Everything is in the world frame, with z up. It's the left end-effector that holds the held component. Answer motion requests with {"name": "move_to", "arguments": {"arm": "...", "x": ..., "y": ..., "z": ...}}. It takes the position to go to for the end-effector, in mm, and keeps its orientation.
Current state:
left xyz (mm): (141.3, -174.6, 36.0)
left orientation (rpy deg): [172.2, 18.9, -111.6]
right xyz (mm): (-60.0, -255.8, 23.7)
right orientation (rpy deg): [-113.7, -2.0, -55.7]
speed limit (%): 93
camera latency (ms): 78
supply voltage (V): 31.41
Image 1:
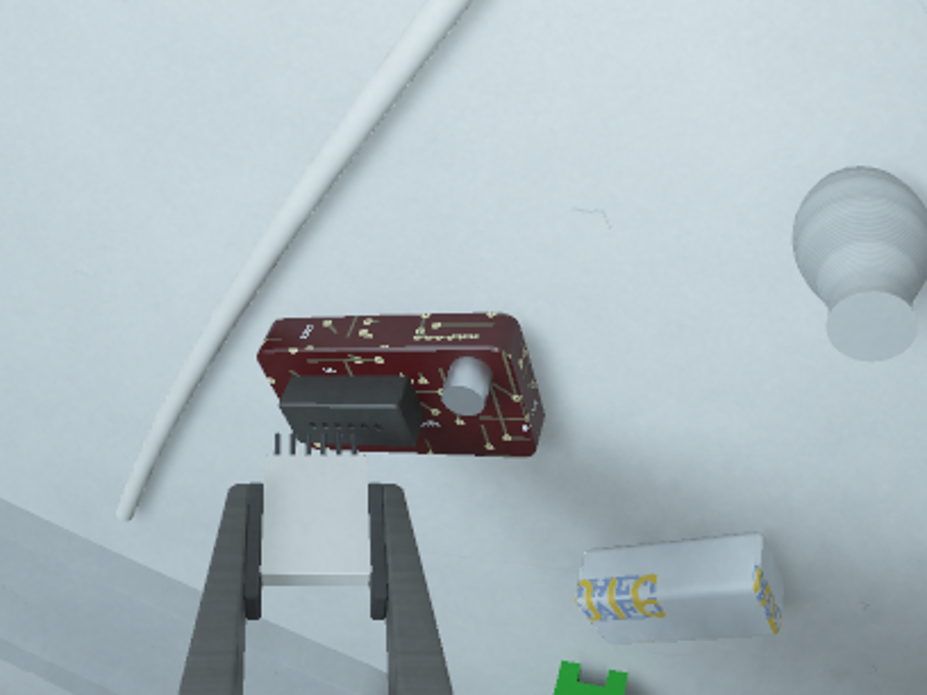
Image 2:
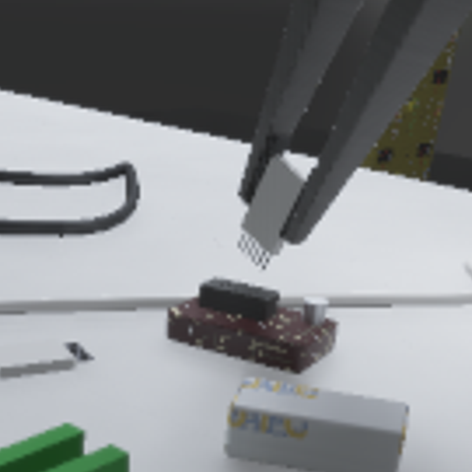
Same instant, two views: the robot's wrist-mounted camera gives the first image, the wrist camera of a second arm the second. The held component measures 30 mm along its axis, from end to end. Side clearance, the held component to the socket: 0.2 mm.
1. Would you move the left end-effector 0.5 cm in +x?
{"name": "move_to", "arguments": {"arm": "left", "x": 146.3, "y": -174.6, "z": 36.0}}
